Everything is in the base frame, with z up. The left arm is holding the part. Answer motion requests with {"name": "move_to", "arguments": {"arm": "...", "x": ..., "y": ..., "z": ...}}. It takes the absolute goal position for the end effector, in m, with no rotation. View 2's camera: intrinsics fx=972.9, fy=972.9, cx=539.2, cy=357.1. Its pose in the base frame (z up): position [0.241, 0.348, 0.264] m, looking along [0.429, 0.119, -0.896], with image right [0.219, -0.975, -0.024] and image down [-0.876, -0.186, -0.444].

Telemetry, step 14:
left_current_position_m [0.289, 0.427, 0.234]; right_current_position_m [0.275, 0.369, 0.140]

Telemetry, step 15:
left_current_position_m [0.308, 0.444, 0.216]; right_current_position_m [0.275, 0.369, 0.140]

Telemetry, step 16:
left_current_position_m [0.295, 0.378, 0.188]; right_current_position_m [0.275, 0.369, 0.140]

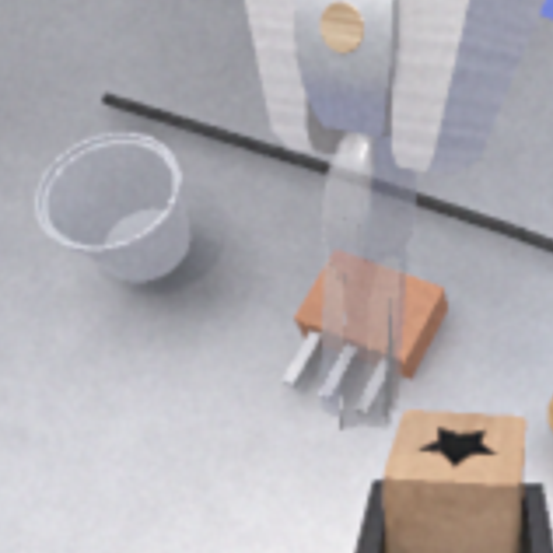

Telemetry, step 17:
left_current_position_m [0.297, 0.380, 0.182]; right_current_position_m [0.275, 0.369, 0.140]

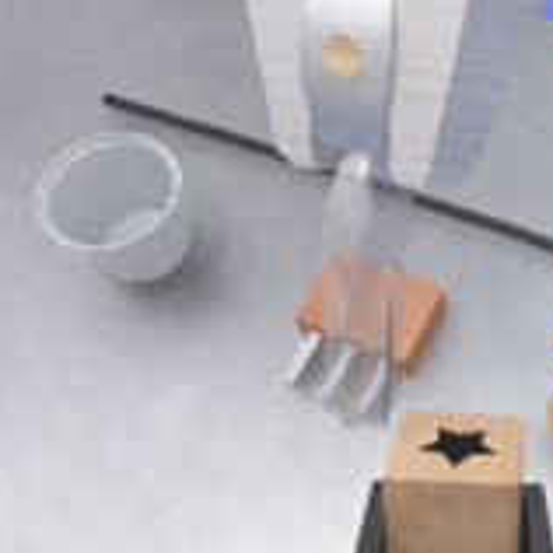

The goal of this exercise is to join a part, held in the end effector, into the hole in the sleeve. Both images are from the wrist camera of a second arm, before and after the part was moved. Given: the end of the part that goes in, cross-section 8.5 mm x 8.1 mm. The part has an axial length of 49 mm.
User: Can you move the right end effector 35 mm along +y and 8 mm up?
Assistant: {"name": "move_to", "arguments": {"arm": "right", "x": 0.275, "y": 0.404, "z": 0.148}}
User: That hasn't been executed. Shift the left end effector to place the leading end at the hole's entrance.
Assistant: {"name": "move_to", "arguments": {"arm": "left", "x": 0.297, "y": 0.368, "z": 0.180}}
